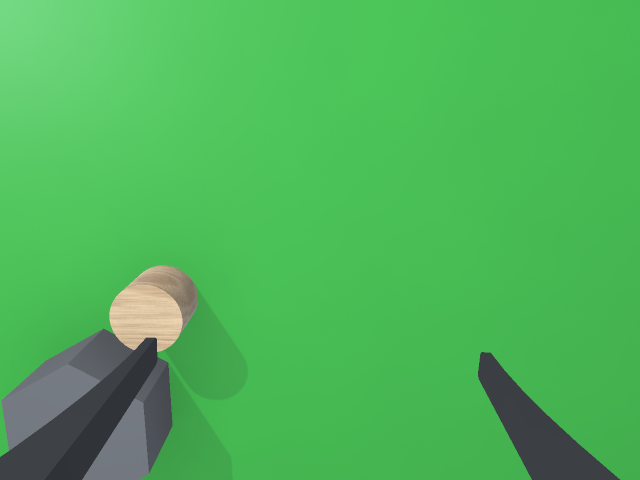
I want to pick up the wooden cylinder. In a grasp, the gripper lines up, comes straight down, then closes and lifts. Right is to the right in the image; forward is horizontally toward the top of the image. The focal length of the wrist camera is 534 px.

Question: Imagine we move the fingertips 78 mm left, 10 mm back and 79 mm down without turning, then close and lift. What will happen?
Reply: It's held firmly, and lifts cleanly.
